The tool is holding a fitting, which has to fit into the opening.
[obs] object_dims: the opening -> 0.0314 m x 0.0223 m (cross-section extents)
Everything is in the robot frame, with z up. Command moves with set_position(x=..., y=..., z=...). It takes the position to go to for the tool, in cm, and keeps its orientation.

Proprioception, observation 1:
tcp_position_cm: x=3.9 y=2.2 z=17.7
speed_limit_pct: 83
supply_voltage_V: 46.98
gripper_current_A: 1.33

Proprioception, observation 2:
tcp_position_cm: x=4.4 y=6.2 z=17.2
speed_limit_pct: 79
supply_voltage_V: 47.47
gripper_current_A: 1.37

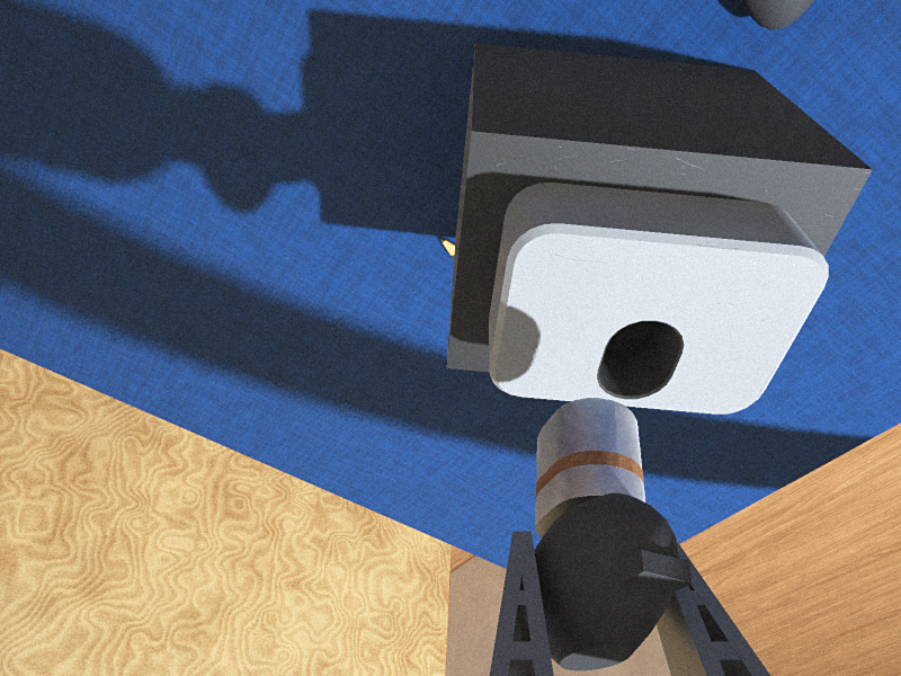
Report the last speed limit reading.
79%
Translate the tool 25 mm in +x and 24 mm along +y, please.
set_position(x=6.9, y=8.6, z=17.2)
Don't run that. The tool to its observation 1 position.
set_position(x=3.9, y=2.2, z=17.7)
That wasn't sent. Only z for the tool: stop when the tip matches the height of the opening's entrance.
set_position(x=4.4, y=6.2, z=14.1)
